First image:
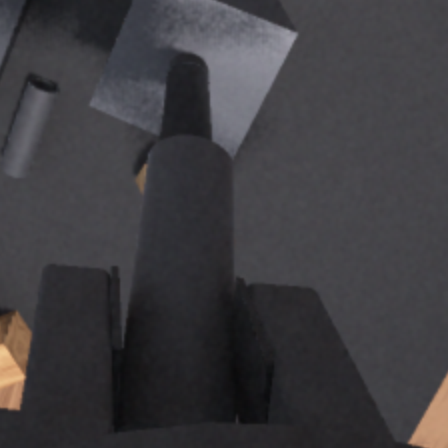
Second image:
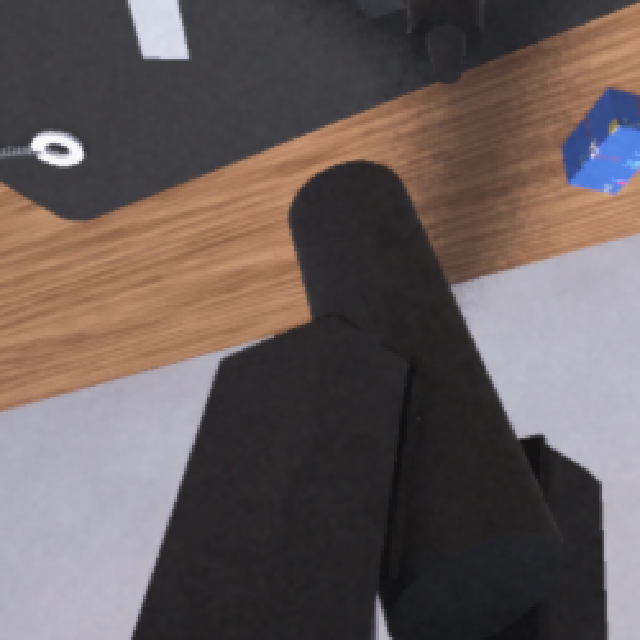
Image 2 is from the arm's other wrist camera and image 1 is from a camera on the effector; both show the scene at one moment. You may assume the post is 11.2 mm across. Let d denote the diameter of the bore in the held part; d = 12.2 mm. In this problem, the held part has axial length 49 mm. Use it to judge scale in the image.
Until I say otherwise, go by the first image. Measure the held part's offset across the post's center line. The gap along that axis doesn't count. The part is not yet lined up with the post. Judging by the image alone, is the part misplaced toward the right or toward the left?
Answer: Toward the right
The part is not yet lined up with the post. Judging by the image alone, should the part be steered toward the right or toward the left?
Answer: Toward the left
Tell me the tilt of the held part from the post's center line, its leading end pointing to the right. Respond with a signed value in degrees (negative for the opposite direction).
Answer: +2
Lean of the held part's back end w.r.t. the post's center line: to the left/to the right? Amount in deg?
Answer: left, 2°
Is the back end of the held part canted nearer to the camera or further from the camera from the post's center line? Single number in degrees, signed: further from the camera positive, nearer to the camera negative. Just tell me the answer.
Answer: +22
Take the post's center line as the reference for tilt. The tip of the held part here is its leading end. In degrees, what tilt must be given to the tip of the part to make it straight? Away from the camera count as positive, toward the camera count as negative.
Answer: +22°
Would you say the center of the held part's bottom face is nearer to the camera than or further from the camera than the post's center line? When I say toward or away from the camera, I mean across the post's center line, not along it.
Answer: nearer
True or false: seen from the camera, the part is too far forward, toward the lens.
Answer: True
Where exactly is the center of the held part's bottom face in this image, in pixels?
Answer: (190, 163)
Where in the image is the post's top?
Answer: (183, 214)
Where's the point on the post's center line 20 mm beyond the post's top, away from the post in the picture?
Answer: (182, 272)
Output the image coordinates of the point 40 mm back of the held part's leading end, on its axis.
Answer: (176, 382)
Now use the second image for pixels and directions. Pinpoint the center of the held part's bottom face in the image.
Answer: (348, 208)
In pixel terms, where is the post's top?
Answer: (448, 76)
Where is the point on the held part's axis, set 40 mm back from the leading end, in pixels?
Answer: (445, 493)
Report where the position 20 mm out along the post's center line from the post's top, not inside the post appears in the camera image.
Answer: (454, 206)
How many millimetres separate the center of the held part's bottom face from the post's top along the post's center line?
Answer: 11.9 mm
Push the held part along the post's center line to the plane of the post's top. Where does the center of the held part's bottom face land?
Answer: (352, 136)
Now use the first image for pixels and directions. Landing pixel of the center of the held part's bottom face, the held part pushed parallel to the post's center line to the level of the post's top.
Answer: (190, 136)
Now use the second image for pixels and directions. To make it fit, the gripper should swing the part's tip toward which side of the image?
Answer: Right
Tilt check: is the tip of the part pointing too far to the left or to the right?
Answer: left
